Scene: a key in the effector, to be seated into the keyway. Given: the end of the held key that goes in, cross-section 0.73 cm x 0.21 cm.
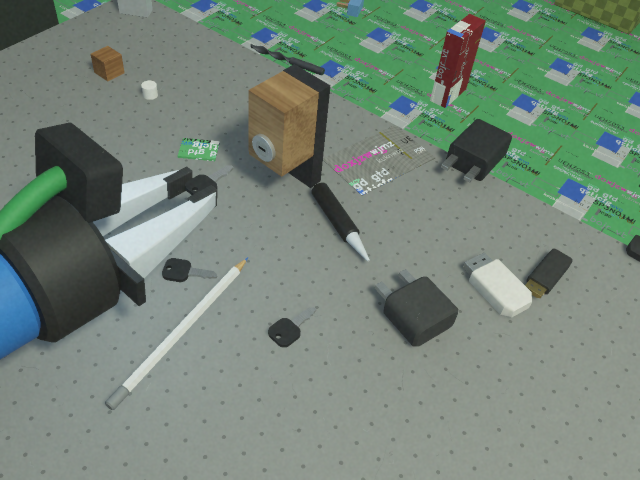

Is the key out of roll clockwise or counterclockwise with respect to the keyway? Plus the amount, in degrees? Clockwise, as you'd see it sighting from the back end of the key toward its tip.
Unclear from this view: somewhere between 12° clockwise and 33° counterclockwise. I'd look again from closer, or from another side.
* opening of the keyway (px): (262, 148)
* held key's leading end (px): (232, 167)
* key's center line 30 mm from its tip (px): (200, 187)
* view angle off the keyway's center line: 57°
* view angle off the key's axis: 61°
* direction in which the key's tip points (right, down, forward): [0.67, -0.52, 0.53]
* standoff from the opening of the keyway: 30 mm
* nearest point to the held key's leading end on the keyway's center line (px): (232, 167)
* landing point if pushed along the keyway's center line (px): (262, 148)
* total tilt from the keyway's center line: 0°
